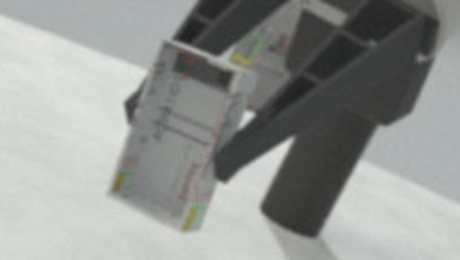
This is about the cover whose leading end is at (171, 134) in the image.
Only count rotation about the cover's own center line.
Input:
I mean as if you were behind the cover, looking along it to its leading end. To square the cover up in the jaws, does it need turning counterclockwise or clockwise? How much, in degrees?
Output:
counterclockwise, 6.7 degrees

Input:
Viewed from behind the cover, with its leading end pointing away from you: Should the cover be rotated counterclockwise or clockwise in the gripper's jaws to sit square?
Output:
counterclockwise

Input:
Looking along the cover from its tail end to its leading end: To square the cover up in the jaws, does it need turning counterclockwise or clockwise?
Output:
counterclockwise

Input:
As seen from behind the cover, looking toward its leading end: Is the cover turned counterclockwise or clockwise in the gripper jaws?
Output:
clockwise
